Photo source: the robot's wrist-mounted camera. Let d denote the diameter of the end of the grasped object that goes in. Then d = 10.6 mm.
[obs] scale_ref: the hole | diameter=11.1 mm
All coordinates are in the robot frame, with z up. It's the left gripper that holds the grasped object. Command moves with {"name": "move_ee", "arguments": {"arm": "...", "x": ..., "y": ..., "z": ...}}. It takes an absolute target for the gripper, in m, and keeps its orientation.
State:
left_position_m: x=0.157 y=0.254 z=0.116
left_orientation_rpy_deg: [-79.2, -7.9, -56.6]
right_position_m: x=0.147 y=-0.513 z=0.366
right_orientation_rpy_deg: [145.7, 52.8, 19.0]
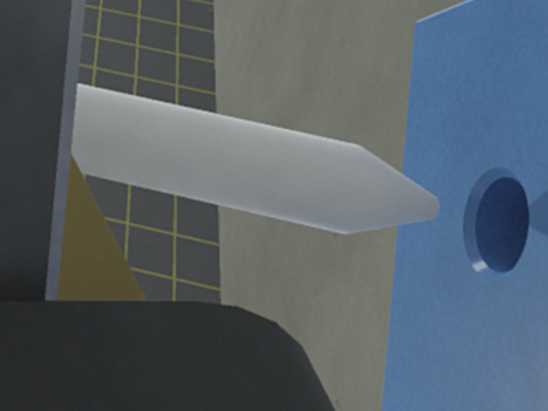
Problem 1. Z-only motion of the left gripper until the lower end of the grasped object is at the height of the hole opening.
{"name": "move_ee", "arguments": {"arm": "left", "x": 0.157, "y": 0.254, "z": 0.109}}
